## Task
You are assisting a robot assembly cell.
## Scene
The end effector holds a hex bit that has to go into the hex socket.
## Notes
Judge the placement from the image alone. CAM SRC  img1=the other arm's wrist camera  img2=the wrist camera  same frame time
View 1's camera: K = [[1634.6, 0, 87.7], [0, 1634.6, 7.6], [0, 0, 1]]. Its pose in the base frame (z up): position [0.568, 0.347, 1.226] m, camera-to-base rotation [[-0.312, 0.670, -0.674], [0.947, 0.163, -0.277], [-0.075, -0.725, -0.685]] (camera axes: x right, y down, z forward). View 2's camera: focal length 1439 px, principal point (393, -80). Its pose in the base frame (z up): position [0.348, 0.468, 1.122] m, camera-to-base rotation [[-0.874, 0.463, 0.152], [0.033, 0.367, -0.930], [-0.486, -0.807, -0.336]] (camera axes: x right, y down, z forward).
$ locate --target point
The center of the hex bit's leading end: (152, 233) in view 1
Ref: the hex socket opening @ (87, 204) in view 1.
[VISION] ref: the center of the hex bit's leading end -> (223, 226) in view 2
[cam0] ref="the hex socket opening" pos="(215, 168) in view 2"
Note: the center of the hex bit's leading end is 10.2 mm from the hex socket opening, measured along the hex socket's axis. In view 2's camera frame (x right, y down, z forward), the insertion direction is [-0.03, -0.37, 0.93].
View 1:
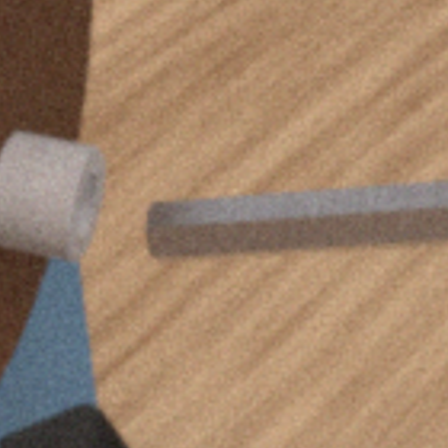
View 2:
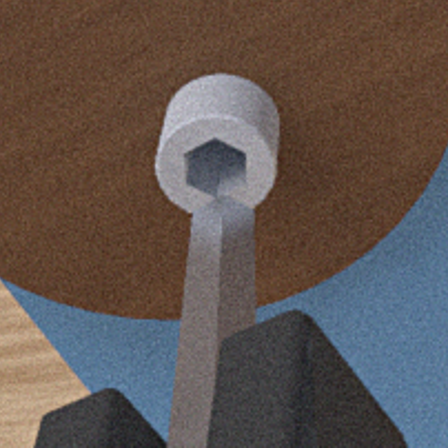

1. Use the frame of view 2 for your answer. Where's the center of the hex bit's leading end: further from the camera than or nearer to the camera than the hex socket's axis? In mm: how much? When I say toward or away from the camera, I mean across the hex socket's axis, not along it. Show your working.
View 2: tip at (223, 226), hex socket at (215, 168)
View 1: tip at (152, 233), hex socket at (87, 204)
Let g be the gap along the axis, d the offset away from view 2's camera, and s the offset to the right in view 2
s ≈ 2.3 mm
In view 2 it looks 7.8 mm out along the axis: 0.52 g + 0.85 d - 0.01 s = 7.8
In view 1 it looks 10.6 mm out along the axis: 0.97 g + 0.06 d + 0.25 s = 10.6
Solving: g = 10.1 mm, d = 3.0 mm
=> 3.0 mm further
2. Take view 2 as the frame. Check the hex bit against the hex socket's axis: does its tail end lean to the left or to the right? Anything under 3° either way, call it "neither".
neither
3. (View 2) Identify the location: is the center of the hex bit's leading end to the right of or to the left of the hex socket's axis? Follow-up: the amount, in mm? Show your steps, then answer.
Tip at (223, 226), hex socket at (215, 168)
Gap along the axis ≈ 10.2 mm
Pushed straight in, it lands at (229, 187)
Its miss has a component of 15.7 px to the right
Scale that way ≈ 6.77 px/mm
Offset = 15.7 / 6.77 = 2.3 mm
=> 2.3 mm right
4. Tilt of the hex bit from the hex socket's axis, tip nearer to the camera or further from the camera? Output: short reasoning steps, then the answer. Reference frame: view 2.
If it were straight, the hex bit would be seen about 34° from end-on
It's seen about 19° from end-on
Its tail end leans 34 - 19 = 15° nearer to the camera, so its tip points further from the camera
=> further
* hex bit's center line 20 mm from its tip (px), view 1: (282, 224)
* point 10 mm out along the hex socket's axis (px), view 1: (150, 217)
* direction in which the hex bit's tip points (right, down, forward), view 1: [-0.96, 0.10, 0.27]
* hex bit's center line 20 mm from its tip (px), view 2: (221, 276)
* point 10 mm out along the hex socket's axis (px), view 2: (210, 205)
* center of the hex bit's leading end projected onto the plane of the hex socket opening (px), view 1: (89, 220)
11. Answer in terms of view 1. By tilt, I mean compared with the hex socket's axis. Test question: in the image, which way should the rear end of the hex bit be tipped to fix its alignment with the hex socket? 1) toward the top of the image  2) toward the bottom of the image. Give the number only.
2
